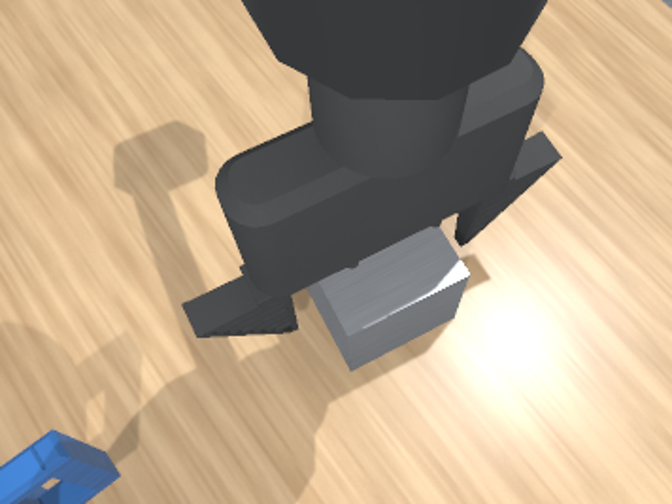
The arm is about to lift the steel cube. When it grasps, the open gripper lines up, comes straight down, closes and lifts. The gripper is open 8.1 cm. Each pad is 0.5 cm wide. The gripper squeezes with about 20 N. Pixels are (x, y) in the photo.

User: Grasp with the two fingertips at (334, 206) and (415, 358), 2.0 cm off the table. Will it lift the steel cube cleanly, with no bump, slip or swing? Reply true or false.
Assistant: true
